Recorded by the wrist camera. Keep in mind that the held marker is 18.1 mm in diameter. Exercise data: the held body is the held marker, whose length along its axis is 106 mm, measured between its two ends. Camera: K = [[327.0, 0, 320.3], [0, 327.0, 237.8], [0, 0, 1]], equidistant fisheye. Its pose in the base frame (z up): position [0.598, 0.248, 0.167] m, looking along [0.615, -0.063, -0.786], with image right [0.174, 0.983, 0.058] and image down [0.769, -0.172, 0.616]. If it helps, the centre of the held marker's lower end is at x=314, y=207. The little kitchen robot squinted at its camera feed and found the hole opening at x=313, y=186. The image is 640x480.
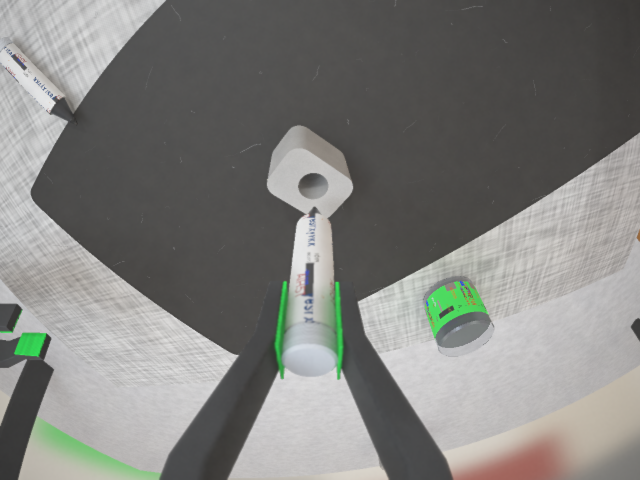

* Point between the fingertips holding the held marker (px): x=311, y=299
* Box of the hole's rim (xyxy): [298, 172, 328, 199]
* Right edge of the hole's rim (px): x=328, y=185
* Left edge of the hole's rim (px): x=298, y=187
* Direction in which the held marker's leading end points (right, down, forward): [0.00, -0.54, 0.84]
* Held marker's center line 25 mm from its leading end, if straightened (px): x=316, y=234
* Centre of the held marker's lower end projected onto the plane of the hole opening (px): x=313, y=193

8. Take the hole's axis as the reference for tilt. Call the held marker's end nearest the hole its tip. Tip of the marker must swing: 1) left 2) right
1

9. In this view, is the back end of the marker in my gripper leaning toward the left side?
Yes

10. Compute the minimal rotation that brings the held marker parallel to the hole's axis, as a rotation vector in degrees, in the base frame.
[-2, 6, 0]

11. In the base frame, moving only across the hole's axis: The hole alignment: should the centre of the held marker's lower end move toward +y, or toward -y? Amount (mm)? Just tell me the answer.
1 mm +y

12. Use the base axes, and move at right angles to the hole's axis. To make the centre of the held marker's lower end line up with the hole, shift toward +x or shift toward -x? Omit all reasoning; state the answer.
-x

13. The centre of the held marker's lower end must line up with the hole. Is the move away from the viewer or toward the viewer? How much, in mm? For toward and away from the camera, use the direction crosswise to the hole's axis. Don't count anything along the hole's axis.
5 mm toward

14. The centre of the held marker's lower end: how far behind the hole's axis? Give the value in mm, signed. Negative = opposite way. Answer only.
5

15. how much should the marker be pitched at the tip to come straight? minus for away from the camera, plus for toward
+6°

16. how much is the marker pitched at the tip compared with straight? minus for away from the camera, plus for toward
-6°

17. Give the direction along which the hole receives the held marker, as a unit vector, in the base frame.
[0.00, 0.00, -1.00]
